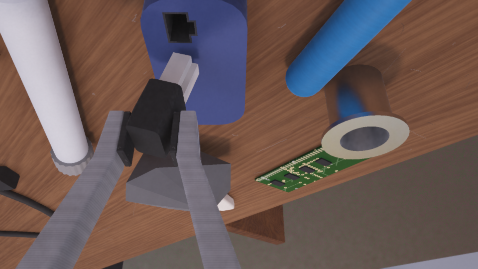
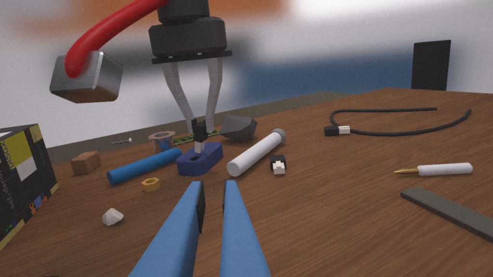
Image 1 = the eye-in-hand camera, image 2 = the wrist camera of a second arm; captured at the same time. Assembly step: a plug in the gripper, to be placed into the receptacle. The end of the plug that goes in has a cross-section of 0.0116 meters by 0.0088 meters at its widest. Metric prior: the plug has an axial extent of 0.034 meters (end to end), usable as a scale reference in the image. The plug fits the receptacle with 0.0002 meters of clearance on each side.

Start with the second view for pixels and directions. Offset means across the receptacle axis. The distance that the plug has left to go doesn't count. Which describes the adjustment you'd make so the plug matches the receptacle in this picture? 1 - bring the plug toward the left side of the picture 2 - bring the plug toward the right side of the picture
1
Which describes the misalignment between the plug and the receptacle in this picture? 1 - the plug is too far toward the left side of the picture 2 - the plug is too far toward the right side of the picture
2
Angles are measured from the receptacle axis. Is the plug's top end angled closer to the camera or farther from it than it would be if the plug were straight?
It's angled closer to the camera.
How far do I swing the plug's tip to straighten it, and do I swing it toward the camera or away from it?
9°, toward the camera
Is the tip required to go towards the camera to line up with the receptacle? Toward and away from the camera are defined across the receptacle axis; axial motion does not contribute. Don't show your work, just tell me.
Yes
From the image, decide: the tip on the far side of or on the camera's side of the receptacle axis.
Far side
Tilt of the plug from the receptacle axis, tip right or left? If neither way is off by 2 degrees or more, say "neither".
Left
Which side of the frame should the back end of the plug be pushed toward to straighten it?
Left
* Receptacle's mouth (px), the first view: (177, 28)
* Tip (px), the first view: (184, 65)
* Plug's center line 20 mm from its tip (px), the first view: (163, 107)
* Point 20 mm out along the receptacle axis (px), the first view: (172, 73)
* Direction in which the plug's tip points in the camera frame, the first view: [0.27, -0.81, 0.52]
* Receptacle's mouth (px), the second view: (195, 158)
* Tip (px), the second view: (199, 151)
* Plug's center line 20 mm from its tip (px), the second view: (200, 135)
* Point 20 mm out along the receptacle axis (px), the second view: (192, 141)
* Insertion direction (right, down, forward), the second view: [0.10, 0.95, 0.29]
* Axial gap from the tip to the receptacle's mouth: 4.0 mm
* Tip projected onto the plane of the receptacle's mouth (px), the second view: (199, 154)
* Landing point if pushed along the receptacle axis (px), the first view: (185, 57)
